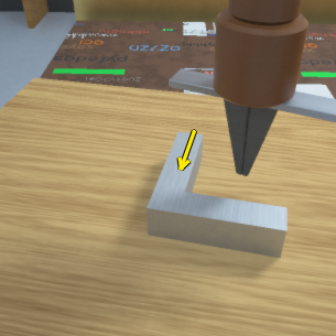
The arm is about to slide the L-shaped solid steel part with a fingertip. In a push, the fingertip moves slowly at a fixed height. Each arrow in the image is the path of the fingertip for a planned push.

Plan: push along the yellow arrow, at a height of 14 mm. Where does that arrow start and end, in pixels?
From (194, 131) to (181, 168)

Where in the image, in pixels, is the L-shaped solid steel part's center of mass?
(199, 197)

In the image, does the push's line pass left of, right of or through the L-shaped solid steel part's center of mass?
Left of it

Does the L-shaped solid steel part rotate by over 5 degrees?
Yes
